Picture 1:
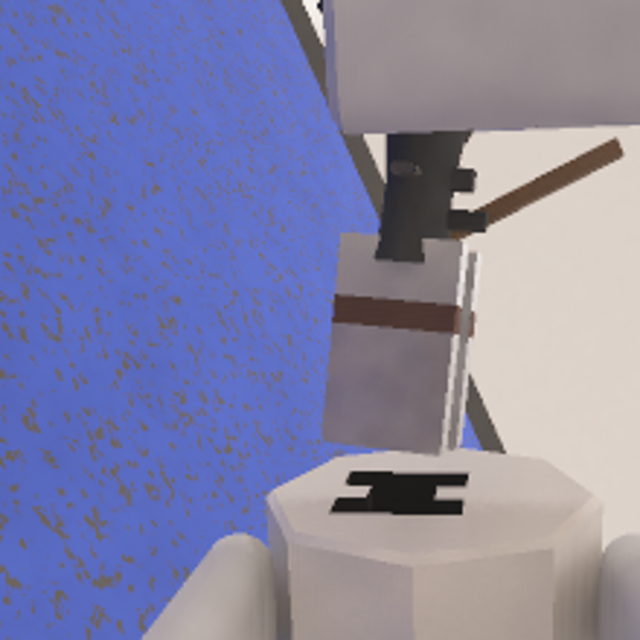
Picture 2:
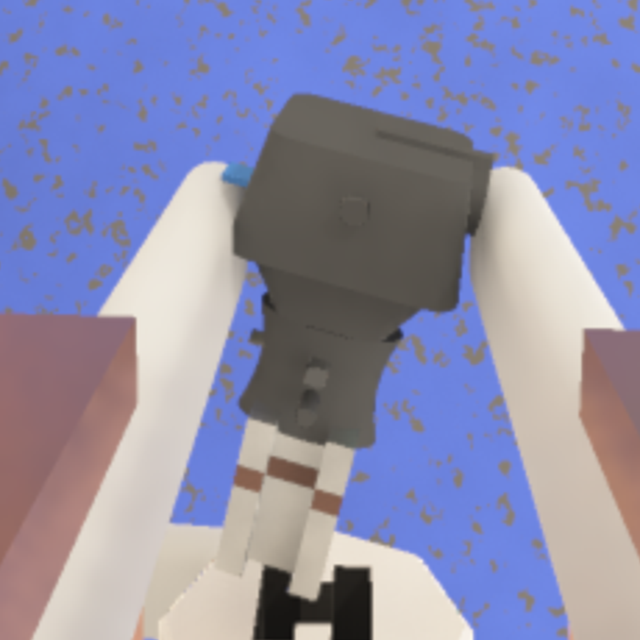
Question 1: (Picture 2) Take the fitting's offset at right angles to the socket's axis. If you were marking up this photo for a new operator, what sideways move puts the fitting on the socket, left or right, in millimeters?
Right, 6 mm
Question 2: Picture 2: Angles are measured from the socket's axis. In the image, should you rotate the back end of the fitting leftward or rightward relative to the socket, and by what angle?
Leftward, 12°
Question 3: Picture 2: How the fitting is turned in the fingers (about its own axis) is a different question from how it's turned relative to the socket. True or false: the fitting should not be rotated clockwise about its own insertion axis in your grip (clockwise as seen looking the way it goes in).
True
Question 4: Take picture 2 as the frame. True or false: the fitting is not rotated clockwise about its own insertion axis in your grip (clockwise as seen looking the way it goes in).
False
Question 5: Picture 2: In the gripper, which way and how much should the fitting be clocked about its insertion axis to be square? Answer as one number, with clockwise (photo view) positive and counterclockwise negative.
-7°
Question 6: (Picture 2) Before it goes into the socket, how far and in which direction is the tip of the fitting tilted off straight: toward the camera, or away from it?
7° away from the camera
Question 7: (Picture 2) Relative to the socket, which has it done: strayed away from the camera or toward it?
away
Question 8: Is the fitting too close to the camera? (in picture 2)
No.
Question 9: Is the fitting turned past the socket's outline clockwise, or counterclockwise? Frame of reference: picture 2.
clockwise
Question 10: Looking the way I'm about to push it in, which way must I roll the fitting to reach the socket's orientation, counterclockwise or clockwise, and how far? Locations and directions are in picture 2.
Counterclockwise, 6°.
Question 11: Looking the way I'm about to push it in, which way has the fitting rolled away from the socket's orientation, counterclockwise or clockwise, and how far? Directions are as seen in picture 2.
Clockwise, 6°.
